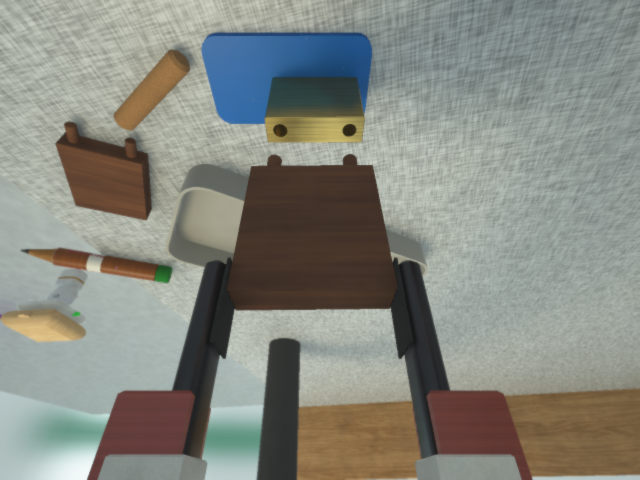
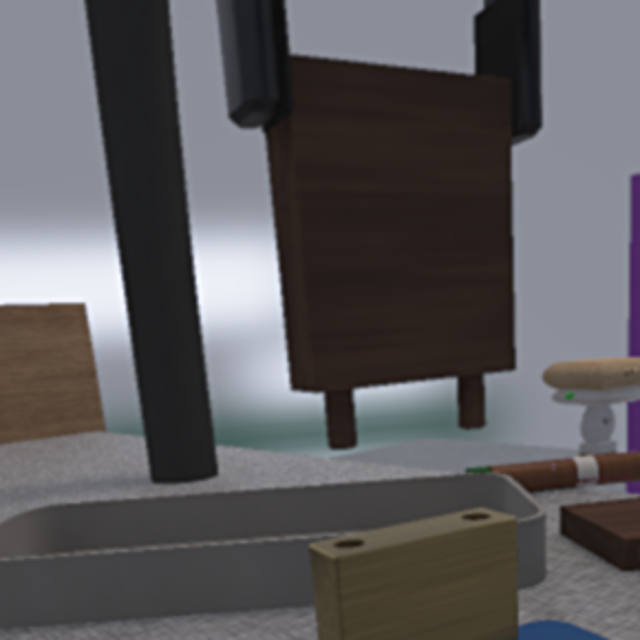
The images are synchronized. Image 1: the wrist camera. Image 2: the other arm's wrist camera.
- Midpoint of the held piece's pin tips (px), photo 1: (312, 159)
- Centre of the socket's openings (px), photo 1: (314, 130)
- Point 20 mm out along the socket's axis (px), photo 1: (314, 153)
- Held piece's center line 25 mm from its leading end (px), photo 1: (312, 194)
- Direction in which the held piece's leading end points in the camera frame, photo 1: [-0.01, -0.77, 0.64]
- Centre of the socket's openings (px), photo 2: (415, 529)
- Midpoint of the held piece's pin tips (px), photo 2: (410, 437)
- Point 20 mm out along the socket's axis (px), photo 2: (410, 448)
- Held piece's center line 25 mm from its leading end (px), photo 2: (404, 329)
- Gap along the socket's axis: 22.2 mm
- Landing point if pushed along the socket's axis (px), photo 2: (415, 527)
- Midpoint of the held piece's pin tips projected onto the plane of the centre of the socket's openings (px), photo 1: (312, 133)
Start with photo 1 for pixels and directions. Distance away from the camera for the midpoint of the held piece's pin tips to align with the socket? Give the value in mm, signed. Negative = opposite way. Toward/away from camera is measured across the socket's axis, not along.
-1.9
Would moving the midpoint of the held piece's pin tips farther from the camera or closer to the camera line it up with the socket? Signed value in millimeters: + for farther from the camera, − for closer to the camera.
-1.9
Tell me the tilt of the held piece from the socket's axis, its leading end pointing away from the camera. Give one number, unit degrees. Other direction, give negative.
0.7
